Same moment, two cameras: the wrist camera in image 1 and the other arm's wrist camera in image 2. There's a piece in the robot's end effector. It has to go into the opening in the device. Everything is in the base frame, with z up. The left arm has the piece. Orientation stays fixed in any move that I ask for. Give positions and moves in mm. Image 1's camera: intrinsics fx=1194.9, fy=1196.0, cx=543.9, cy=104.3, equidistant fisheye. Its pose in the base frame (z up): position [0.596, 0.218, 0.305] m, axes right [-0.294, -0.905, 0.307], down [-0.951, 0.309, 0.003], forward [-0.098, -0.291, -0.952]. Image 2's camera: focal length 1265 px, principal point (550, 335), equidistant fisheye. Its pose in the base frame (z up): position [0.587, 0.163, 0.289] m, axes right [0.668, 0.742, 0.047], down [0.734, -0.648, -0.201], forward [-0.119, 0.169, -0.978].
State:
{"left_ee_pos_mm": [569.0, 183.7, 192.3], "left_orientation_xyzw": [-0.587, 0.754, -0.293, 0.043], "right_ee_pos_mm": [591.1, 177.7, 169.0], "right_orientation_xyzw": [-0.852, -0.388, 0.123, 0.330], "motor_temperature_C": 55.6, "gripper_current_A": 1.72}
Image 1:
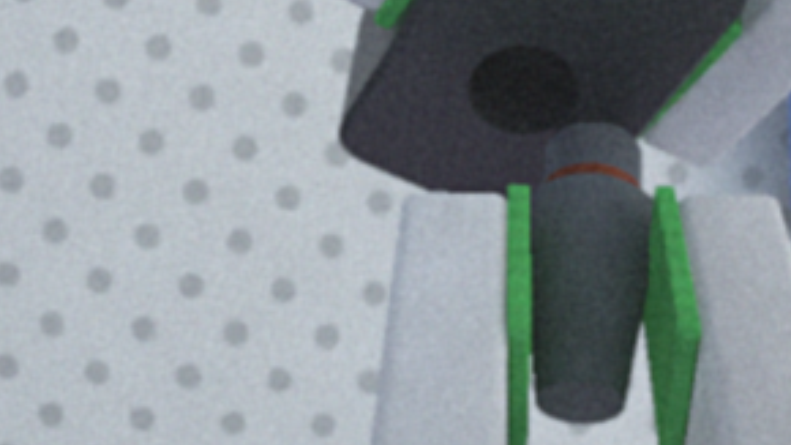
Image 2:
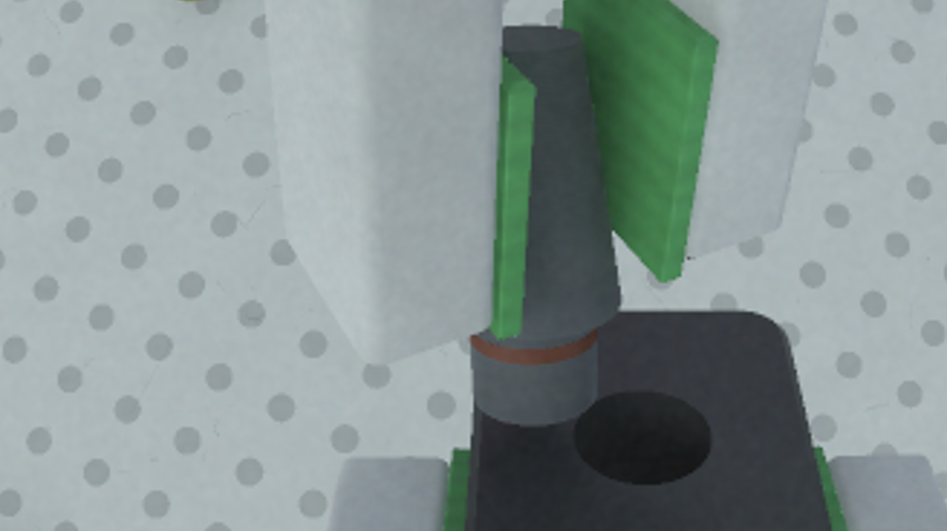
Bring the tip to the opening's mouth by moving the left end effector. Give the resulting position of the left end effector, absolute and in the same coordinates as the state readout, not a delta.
[577.7, 188.6, 189.8]
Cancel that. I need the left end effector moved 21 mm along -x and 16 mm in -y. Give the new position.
[548.0, 167.7, 192.3]
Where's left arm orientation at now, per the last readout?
[-0.587, 0.754, -0.293, 0.043]
